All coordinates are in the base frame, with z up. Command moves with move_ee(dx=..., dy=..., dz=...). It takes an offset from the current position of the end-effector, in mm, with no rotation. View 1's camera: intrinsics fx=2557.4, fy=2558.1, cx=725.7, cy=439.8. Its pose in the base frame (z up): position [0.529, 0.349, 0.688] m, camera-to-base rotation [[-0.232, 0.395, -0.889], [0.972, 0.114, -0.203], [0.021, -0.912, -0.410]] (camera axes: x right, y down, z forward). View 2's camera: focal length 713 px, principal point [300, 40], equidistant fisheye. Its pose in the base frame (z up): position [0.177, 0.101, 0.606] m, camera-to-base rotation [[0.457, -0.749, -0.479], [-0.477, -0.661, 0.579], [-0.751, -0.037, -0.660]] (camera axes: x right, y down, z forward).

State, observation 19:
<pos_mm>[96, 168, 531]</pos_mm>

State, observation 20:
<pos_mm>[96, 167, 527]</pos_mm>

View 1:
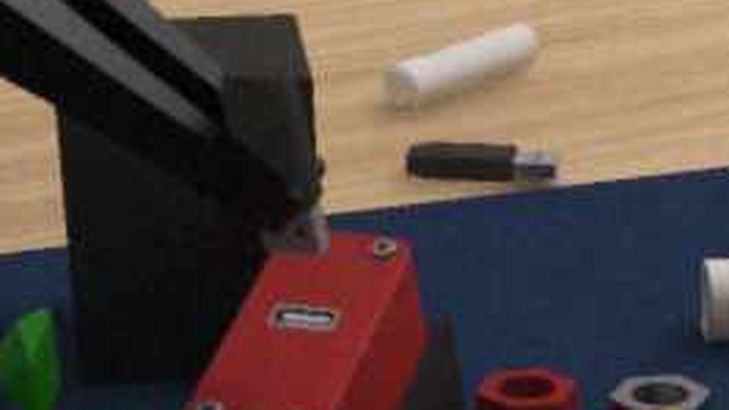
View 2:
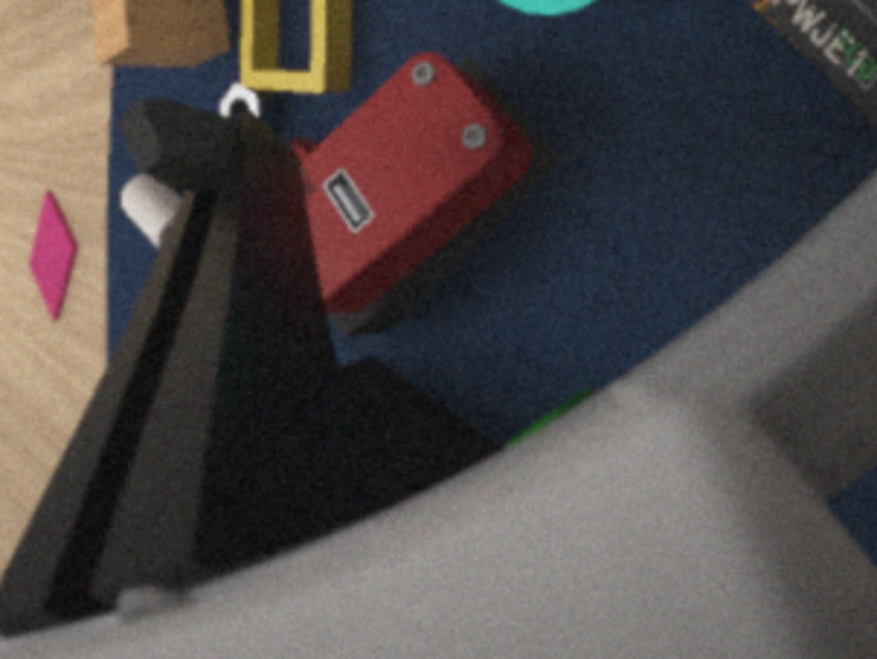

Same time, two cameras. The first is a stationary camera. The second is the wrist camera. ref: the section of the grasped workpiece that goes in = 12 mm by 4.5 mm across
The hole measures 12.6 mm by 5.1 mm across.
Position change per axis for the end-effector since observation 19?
[0, -1, -4]
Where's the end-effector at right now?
[96, 167, 527]
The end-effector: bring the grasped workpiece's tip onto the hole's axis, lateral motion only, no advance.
move_ee(dx=-2, dy=-3, dz=1)
